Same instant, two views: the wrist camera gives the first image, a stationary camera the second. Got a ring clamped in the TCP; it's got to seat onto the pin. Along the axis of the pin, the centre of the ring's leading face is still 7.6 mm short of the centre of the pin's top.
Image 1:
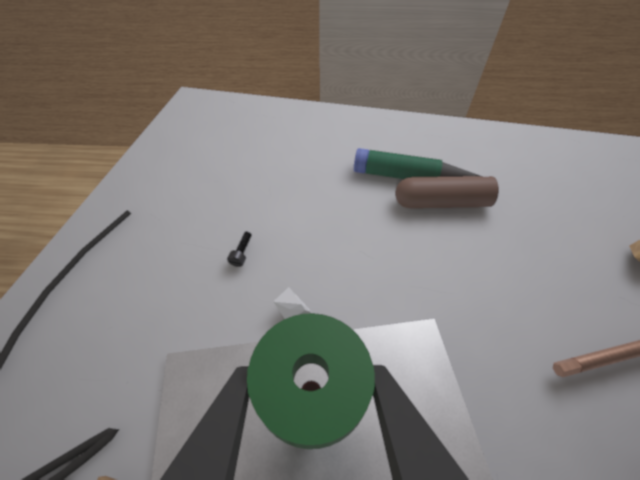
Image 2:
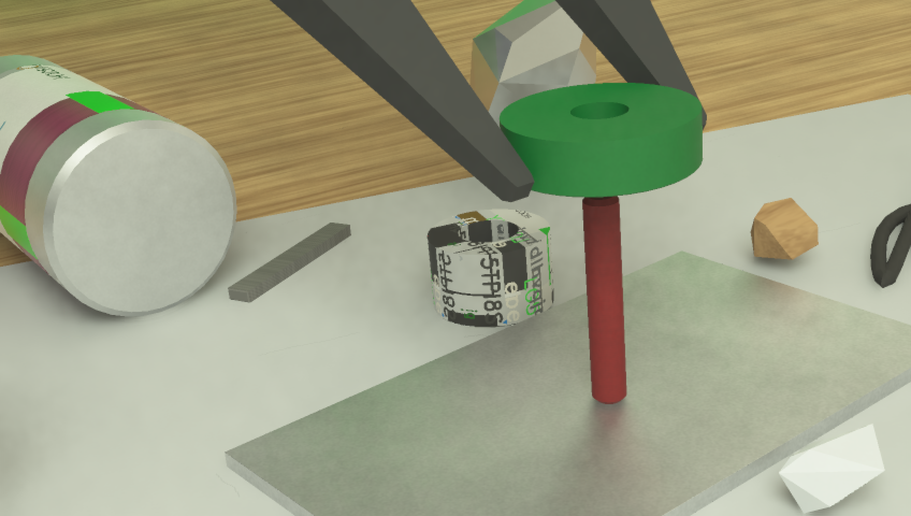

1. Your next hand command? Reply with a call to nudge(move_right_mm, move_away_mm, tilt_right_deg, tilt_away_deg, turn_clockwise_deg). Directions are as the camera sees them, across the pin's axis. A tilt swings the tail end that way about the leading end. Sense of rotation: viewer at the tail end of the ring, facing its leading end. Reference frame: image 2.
nudge(-0.6, 1.1, 0, 0, 0)
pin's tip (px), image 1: x=311, y=390
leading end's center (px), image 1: x=311, y=381
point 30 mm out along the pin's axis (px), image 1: x=309, y=365
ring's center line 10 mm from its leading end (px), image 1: x=310, y=373
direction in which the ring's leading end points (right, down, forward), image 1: [0.02, 0.60, 0.80]
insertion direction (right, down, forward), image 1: [0.03, 0.60, 0.80]
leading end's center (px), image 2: x=602, y=163
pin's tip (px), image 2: x=600, y=195
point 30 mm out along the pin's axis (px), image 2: x=594, y=57
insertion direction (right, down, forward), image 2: [0.08, 0.92, 0.38]
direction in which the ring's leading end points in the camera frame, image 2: [0.09, 0.92, 0.38]
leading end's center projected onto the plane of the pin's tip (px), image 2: x=603, y=196
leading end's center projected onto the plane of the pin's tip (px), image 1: x=311, y=386
